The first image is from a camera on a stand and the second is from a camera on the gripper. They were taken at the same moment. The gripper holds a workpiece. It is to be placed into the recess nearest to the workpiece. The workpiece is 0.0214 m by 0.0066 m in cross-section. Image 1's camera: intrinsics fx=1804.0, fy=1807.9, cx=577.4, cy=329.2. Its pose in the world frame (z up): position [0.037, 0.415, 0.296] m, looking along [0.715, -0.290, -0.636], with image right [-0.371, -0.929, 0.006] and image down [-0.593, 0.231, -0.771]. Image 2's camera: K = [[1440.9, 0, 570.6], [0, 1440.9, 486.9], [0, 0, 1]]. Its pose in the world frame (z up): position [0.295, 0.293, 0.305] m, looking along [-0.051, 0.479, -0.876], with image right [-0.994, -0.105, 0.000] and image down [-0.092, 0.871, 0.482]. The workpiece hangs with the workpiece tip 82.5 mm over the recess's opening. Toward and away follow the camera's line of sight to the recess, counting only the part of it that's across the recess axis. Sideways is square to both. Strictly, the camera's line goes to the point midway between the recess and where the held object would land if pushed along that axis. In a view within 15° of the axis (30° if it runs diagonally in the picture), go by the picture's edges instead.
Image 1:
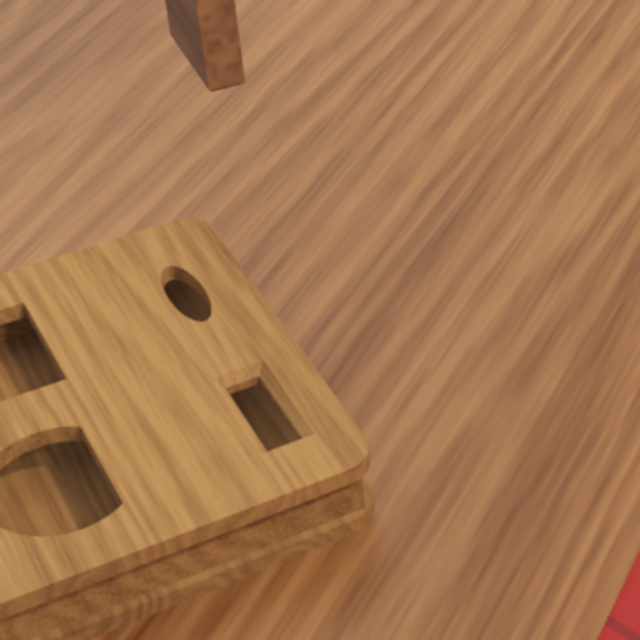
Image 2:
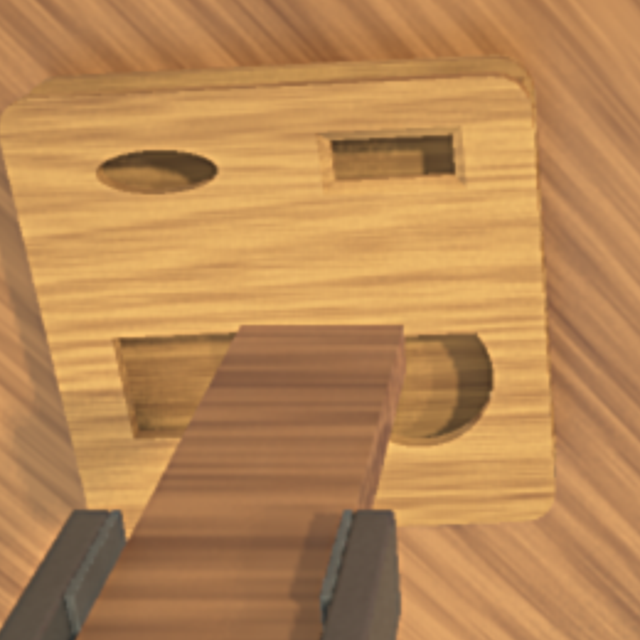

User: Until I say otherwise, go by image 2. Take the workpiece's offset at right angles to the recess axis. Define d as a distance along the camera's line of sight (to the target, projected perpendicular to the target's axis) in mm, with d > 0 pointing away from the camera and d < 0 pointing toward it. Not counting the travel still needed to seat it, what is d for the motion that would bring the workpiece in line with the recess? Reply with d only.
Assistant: -1.0
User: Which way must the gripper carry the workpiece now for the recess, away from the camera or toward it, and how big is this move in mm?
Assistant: Toward the camera, 1.0 mm.
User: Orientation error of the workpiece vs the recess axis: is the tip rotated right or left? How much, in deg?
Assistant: 0°
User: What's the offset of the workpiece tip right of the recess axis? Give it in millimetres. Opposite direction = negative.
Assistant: +0.5
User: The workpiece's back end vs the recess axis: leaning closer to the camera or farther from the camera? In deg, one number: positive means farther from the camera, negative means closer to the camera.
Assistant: 0
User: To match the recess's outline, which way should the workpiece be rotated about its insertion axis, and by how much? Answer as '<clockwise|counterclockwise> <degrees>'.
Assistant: counterclockwise 3
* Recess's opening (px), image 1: (262, 405)
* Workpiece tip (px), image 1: (207, 61)
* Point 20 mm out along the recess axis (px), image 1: (251, 331)
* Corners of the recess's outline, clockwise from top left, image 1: (224, 380), (258, 368), (301, 431), (266, 444)
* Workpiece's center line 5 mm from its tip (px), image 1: (204, 37)
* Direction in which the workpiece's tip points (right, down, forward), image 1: [-0.01, 0.77, 0.64]
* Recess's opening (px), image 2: (391, 161)
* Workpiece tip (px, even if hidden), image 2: (325, 345)
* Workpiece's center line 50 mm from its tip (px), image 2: (252, 537)
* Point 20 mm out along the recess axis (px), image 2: (379, 194)
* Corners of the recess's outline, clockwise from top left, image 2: (327, 143), (451, 137), (455, 179), (333, 184)
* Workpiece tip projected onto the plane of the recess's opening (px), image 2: (392, 167)
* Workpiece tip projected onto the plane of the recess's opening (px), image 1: (257, 407)
